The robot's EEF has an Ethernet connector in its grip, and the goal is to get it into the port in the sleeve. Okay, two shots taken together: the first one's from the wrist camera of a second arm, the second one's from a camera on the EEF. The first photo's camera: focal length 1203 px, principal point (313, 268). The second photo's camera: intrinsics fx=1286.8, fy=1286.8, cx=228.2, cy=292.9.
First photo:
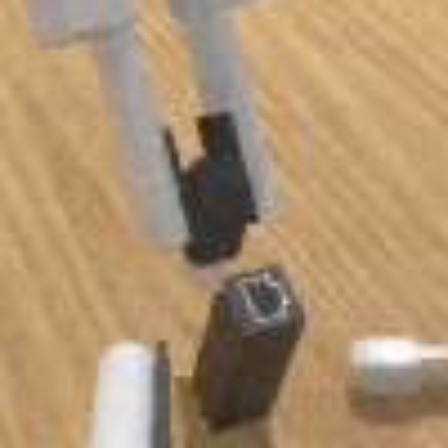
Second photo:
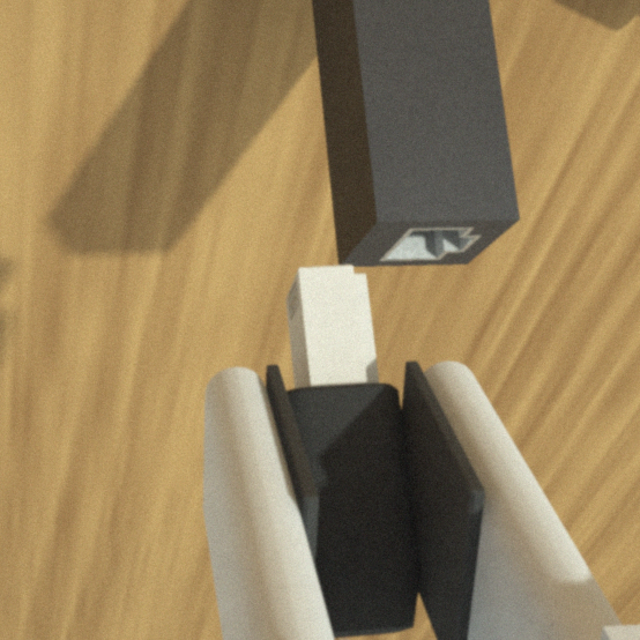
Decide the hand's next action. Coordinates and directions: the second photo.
Swing the Ethernet connector's rear end 3° to the far side, pivoting on its tip. Roll it 4° clockwise, as seen from its rear end. Move the Ethernet connector 14.0 mm right and 11.7 mm to the far side. Then guide it straight in.
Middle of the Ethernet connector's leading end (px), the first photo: (199, 278)
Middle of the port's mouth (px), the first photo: (262, 298)
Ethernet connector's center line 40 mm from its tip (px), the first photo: (220, 177)
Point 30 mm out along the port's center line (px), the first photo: (284, 233)
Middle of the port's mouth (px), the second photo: (425, 244)
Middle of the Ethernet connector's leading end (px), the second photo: (318, 281)
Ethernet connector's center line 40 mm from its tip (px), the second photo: (354, 613)
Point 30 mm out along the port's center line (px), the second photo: (452, 471)
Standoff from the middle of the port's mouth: 6.6 mm
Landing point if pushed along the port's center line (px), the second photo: (313, 230)
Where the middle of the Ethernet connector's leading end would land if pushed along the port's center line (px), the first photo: (196, 292)
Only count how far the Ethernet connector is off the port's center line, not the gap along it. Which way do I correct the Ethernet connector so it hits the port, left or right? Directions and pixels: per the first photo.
right
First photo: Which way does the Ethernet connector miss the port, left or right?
left
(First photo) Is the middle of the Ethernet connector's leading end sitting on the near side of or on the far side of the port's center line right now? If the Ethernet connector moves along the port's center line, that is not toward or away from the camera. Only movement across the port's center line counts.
Near side
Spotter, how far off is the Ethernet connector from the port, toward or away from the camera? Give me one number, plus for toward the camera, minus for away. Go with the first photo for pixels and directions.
+4.0 mm
